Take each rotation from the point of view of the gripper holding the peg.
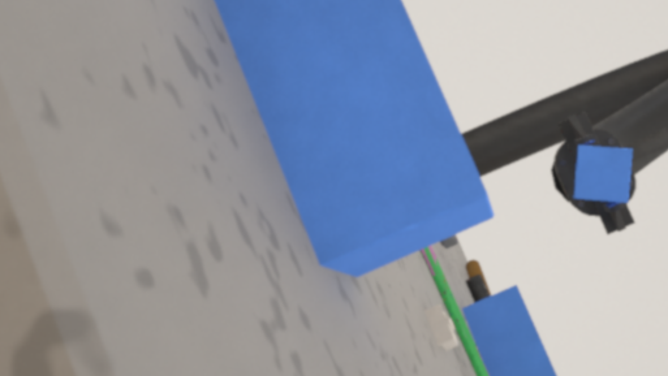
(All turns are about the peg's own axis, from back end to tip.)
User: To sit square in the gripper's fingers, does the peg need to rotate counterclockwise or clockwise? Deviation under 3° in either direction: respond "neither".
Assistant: Clockwise
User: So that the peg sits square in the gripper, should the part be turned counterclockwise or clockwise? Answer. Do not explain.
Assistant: Clockwise
